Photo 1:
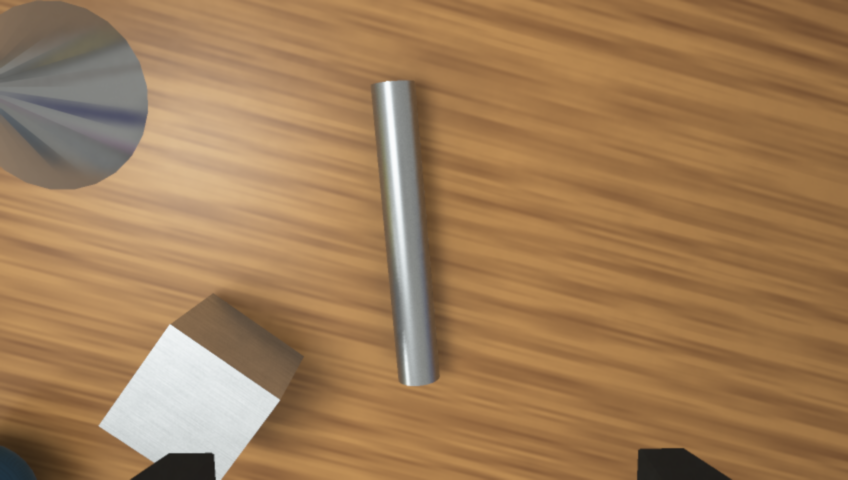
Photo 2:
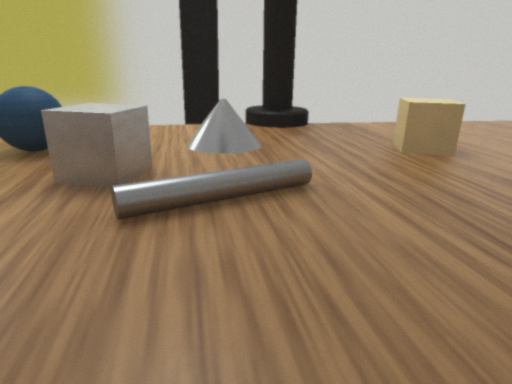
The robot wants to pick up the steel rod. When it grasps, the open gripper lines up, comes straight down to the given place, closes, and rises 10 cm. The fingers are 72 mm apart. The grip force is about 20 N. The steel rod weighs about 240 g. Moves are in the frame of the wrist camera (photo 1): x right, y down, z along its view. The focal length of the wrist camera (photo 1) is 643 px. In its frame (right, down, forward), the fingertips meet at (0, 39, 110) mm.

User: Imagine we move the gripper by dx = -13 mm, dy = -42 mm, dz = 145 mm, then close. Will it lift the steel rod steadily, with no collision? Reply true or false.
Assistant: false

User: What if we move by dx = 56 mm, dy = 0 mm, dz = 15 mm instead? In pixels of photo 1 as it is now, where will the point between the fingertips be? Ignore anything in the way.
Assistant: (715, 443)
